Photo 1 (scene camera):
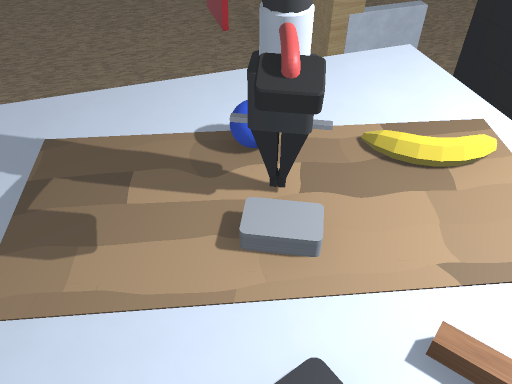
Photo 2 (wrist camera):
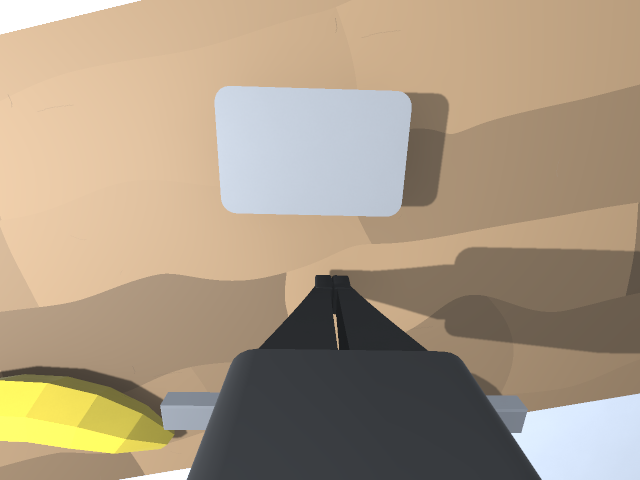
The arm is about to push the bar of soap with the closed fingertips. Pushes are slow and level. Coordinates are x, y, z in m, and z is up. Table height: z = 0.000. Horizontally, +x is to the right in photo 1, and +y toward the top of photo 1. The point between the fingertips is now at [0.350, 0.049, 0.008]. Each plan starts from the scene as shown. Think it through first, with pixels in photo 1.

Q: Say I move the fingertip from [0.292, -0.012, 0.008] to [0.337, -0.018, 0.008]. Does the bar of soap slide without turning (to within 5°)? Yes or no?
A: Center of mass: [282, 226]
Path: [223, 222] to [266, 226]
Looking along the push, its line passes 0.001 m left of the center of mass.
That leaves almost no lever to turn it.
Answer: Yes

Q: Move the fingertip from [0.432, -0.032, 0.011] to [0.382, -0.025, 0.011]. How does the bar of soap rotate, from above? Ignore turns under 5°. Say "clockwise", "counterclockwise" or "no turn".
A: Center of mass: [282, 226]
Path: [362, 235] to [311, 229]
The line of the push goes through the center of mass.
That leaves almost no lever to turn it.
Answer: no turn

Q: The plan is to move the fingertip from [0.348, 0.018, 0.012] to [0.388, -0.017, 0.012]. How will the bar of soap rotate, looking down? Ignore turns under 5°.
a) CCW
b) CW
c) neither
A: Center of mass: [282, 226]
Path: [276, 199] to [316, 223]
Looking along the push, its line passes 0.027 m left of the center of mass.
Pushing on the left turns it clockwise.
Answer: b
